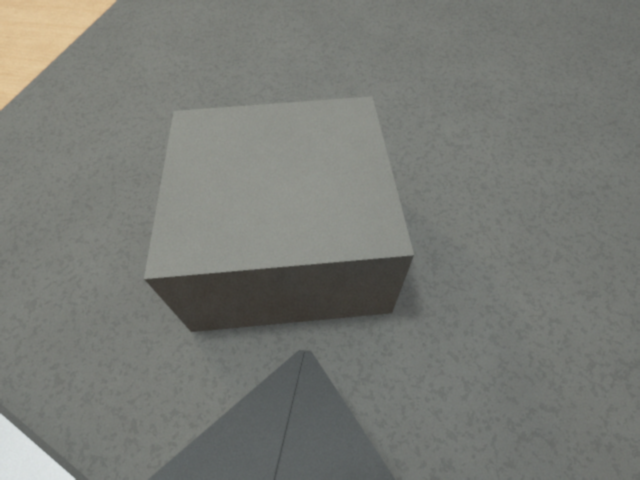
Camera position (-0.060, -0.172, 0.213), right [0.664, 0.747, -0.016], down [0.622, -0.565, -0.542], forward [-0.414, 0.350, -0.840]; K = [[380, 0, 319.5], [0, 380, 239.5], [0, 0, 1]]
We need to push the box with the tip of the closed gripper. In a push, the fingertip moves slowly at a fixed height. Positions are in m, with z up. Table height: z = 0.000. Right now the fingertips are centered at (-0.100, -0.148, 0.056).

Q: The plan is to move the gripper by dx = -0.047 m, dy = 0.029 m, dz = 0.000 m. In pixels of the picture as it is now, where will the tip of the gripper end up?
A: (287, 242)

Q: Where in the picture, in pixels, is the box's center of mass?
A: (283, 212)

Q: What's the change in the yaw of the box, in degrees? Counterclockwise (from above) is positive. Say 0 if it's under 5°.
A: 0

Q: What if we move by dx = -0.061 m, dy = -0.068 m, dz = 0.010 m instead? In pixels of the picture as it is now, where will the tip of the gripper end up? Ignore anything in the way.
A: (70, 345)

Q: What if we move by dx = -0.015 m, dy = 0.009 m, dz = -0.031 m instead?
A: (302, 336)
